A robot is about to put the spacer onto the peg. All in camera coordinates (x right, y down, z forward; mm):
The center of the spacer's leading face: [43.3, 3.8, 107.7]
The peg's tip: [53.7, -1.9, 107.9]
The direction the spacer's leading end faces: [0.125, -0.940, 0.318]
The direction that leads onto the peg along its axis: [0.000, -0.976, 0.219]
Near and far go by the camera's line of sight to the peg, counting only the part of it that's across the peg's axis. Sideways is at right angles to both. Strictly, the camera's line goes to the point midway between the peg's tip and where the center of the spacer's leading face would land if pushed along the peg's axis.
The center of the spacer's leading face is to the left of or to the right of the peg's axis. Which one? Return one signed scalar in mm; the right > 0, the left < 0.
-9.9

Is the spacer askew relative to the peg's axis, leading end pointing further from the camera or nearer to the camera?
further

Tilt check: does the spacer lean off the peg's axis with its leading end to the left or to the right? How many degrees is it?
right, 4°
